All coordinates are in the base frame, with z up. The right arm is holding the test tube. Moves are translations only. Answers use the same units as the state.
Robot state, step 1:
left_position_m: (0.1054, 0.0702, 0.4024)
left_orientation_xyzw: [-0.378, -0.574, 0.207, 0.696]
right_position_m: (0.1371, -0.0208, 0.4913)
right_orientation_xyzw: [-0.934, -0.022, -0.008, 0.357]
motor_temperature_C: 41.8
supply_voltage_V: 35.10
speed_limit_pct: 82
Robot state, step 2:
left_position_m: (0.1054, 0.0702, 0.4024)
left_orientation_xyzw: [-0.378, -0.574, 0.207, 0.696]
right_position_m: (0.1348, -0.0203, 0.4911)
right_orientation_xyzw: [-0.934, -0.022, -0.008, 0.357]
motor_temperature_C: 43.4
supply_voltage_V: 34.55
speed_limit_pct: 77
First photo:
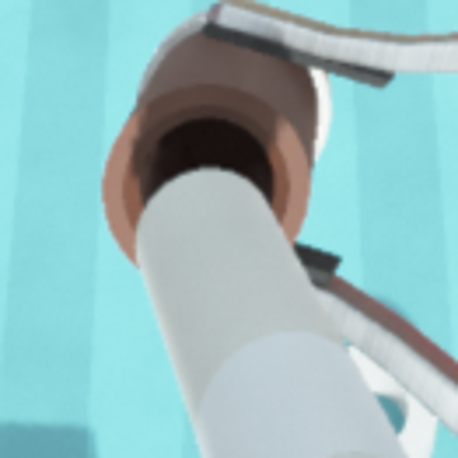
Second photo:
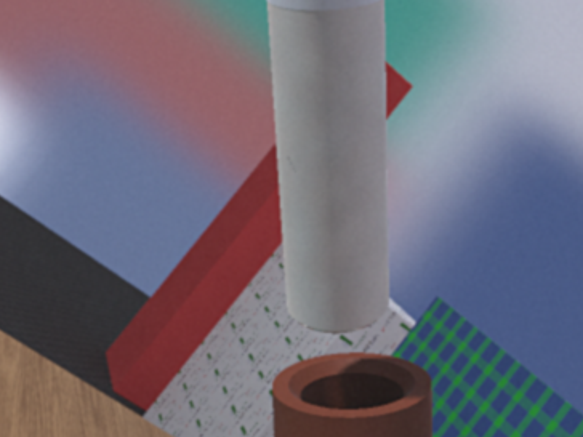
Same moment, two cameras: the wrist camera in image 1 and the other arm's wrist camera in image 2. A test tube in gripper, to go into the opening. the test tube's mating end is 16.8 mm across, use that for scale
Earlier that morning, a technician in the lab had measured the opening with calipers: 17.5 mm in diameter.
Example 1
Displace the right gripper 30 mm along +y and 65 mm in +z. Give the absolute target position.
(0.1348, 0.0097, 0.5561)
